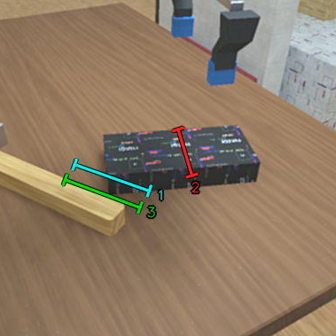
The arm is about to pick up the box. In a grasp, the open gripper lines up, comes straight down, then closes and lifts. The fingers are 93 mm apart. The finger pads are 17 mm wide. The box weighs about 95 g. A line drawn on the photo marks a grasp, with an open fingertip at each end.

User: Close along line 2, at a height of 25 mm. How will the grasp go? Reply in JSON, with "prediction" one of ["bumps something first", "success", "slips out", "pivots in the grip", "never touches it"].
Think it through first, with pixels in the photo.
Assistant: Open fingertips: (178, 129) and (192, 175)
Way in: clear.
The fingers overlap it by 4 mm from their tips.
Width at the pads: 79 mm
Once gripped, the pads press on it head-on.
Weight: about 95 g
Center of mass: (177, 157), 8 mm horizontally from the middle of where it's gripped
The pads can hold that.
Answer: {"prediction": "success"}
